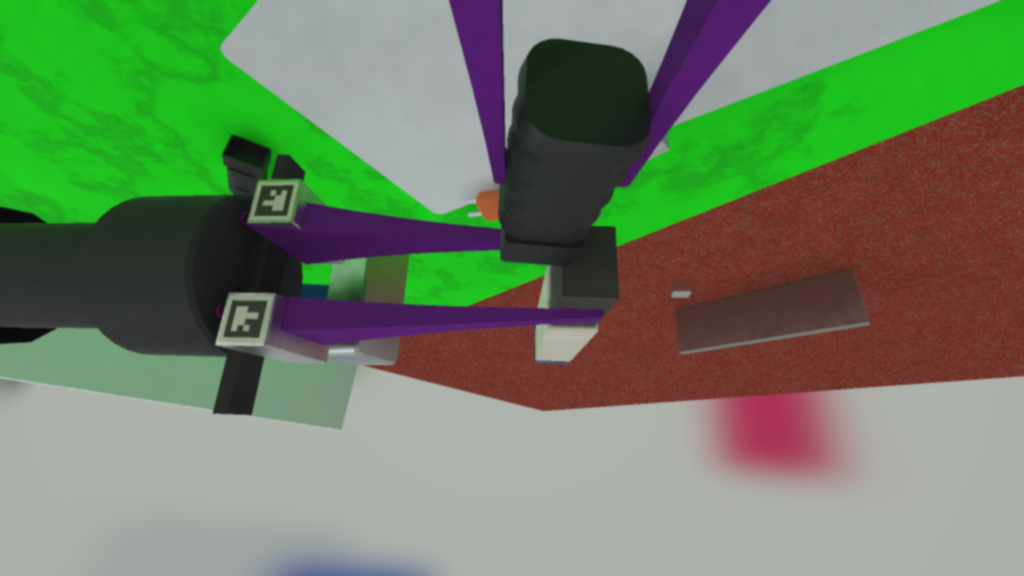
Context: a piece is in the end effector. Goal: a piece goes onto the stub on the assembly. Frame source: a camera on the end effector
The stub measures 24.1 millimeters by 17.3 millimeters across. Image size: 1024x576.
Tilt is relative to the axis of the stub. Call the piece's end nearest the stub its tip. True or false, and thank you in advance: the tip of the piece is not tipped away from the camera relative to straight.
True

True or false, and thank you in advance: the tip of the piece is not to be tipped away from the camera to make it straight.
False

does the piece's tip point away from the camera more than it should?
no

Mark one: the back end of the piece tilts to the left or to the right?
right

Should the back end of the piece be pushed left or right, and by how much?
Left, 7°

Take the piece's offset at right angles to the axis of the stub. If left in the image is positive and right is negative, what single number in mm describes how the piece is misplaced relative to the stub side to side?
+19.4 mm

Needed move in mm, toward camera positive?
7.3 mm

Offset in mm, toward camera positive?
-7.3 mm

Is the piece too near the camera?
No
